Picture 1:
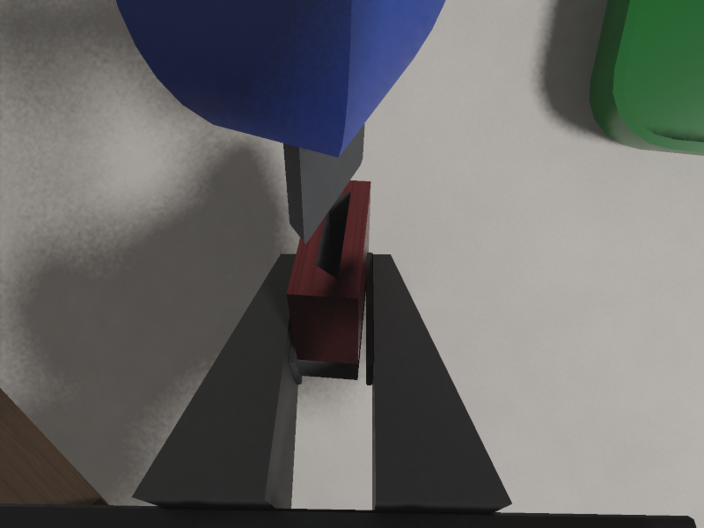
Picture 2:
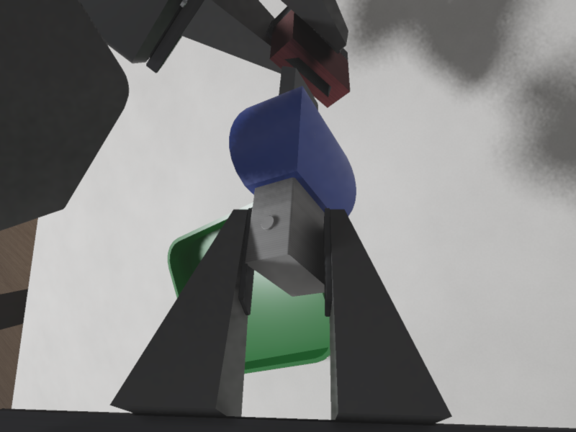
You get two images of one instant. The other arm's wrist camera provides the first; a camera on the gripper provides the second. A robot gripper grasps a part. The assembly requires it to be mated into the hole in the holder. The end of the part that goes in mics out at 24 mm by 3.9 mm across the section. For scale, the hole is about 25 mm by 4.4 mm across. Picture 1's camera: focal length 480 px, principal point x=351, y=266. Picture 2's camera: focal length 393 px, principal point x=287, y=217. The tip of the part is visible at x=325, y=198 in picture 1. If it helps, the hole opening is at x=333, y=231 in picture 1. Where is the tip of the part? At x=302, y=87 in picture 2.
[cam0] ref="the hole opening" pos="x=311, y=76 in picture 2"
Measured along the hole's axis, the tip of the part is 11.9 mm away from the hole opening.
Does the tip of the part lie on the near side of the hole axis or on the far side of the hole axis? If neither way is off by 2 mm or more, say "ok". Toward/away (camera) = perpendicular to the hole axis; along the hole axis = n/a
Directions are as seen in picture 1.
near side
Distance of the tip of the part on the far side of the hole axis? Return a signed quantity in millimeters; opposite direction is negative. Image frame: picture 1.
-4.9
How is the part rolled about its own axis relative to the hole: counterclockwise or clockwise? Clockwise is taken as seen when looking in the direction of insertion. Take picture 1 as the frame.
clockwise
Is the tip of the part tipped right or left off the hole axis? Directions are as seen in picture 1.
left
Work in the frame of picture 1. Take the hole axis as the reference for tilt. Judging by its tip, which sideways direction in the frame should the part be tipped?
Right
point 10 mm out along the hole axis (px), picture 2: x=311, y=93
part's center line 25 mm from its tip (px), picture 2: x=299, y=138
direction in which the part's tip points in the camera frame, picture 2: [0.06, -0.85, 0.52]
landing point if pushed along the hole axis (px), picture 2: x=303, y=67
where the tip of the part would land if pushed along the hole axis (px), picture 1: x=328, y=248
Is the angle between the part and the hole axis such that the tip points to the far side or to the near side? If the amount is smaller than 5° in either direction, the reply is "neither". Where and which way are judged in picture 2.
neither
